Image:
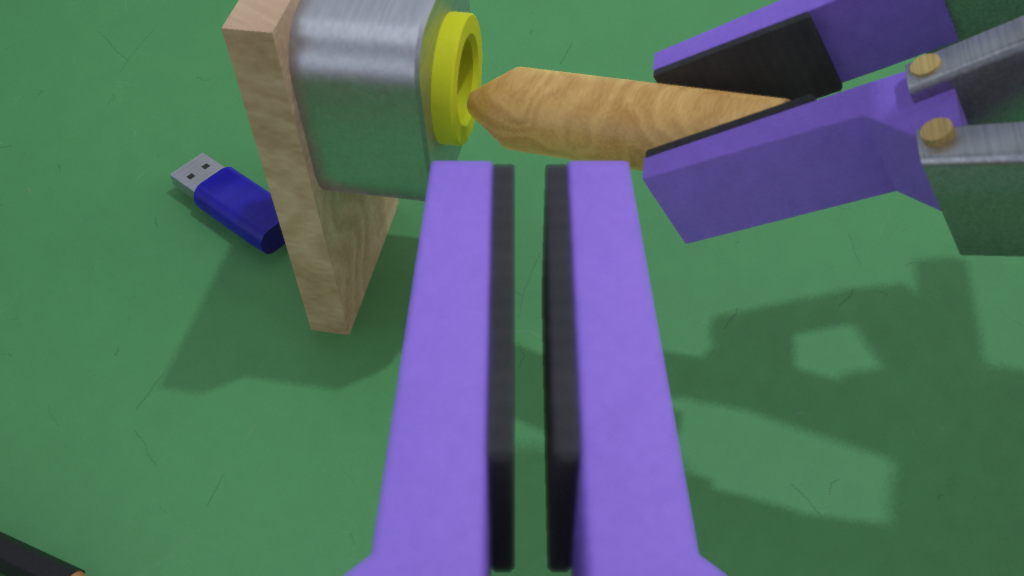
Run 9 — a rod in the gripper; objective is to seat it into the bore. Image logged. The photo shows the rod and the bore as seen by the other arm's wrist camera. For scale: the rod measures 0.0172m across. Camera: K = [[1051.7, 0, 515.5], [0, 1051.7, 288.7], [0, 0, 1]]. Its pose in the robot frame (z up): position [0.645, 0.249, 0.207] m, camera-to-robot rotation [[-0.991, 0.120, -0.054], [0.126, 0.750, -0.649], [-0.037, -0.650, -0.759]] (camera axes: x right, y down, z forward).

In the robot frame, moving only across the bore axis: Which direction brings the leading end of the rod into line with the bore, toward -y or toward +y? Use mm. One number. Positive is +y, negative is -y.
-5
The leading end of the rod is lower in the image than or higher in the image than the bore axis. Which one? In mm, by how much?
Lower, 5 mm
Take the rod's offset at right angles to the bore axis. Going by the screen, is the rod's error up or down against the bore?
The error is down on the screen.
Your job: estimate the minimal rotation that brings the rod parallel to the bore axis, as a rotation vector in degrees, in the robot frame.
[-3, -9, 15]
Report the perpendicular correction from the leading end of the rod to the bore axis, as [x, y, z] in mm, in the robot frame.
[-1.5, -4.7, 1.8]
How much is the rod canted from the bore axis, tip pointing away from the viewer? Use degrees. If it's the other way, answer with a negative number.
18
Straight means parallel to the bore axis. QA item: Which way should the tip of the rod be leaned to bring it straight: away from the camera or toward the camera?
The tip should be leaned 18° toward the camera.
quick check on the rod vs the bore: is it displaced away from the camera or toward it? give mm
toward the camera, 3 mm
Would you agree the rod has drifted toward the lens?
Yes
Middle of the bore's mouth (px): [468, 80]
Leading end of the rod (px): [473, 102]
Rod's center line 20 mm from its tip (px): [557, 114]
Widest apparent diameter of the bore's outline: 84 px
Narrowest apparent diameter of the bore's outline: 18 px
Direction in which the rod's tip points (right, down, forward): [-0.88, -0.20, 0.44]
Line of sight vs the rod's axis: 60°
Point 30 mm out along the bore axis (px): [607, 93]
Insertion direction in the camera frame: [-0.98, -0.12, 0.15]
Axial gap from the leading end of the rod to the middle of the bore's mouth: 2 mm
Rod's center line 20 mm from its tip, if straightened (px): [566, 111]
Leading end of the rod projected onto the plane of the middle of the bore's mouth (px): [463, 101]
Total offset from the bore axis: 5 mm
